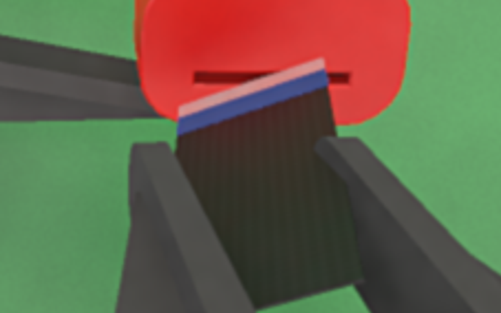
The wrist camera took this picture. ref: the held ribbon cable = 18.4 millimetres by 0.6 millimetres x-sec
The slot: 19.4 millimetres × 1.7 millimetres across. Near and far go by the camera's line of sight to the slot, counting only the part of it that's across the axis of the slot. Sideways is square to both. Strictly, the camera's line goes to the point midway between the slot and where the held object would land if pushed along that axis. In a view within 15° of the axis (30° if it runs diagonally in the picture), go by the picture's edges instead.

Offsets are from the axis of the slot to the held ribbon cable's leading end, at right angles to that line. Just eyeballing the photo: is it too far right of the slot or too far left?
It's too far left.
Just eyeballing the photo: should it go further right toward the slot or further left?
It should go further right.
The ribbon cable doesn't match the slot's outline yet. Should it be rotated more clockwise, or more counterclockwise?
It should be rotated more clockwise.
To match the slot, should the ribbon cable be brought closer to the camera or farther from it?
Farther
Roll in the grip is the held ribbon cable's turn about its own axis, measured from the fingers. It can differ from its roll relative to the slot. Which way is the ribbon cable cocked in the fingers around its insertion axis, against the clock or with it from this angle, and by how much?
Against the clock, 24°
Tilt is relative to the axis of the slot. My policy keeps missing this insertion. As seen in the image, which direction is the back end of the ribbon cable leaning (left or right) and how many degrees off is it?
Left, 7 degrees
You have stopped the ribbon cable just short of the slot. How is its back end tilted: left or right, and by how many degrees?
Left, 7°
